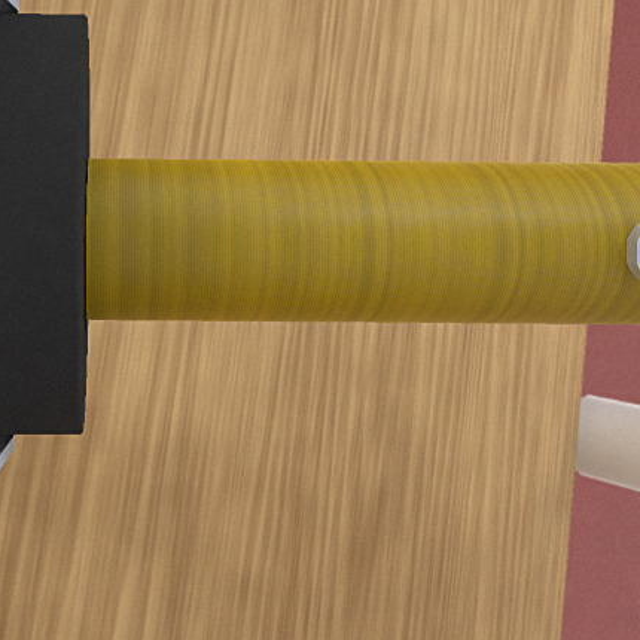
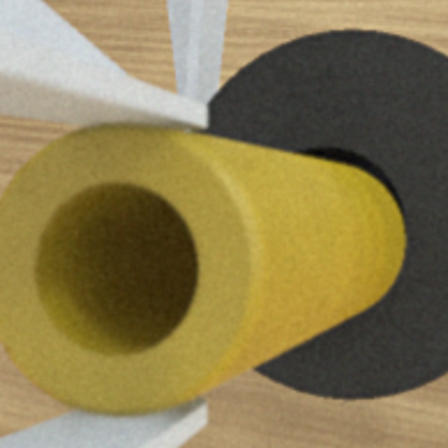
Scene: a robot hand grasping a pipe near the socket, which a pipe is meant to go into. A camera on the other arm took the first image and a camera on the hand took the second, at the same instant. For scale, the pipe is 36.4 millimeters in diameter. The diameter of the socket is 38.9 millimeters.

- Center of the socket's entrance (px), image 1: [86, 244]
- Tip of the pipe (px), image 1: [88, 238]
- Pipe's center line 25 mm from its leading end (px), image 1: [198, 239]
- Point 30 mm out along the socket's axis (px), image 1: [221, 245]
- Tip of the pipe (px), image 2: [328, 240]
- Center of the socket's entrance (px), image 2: [324, 228]
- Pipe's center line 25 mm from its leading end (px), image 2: [304, 243]
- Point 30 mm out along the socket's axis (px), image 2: [294, 231]
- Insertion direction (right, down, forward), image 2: [0.17, 0.04, 0.98]
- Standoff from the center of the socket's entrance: 0.4 mm
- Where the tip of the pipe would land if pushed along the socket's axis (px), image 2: [329, 240]
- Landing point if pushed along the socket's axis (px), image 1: [86, 238]
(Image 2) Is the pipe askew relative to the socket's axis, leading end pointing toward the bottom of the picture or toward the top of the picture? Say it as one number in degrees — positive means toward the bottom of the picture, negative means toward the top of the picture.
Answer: 0
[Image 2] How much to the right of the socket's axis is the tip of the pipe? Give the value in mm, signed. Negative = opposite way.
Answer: 1.1
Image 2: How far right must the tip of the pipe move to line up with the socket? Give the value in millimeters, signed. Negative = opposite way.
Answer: -1.1
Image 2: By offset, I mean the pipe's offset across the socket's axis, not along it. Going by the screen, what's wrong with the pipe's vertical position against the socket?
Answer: It's low
